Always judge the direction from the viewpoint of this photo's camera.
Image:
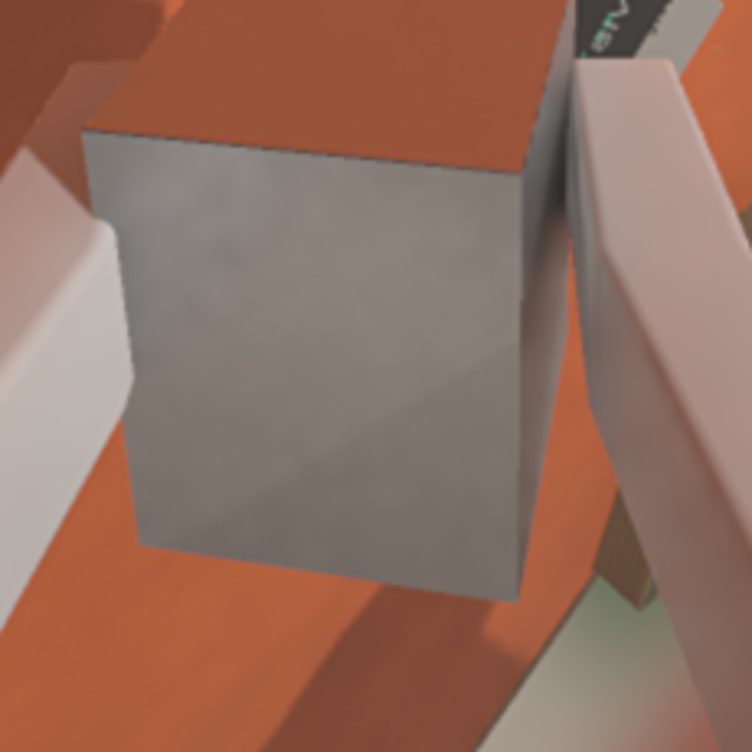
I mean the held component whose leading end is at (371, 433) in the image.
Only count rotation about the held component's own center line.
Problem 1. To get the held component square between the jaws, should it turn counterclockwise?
Yes
